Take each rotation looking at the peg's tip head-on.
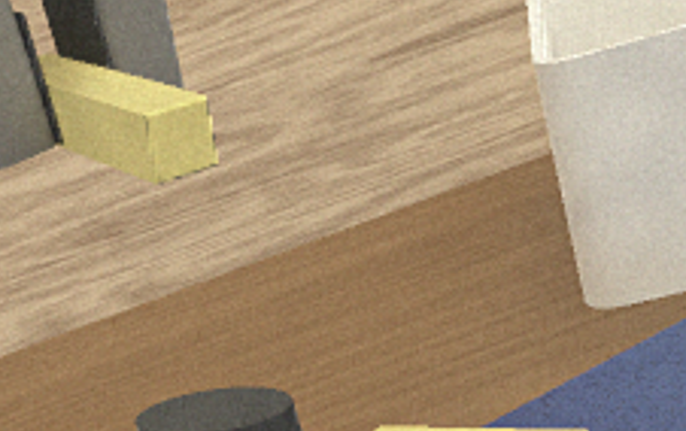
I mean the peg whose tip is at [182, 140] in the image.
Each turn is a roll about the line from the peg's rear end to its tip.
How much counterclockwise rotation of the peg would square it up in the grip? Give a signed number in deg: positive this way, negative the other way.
5
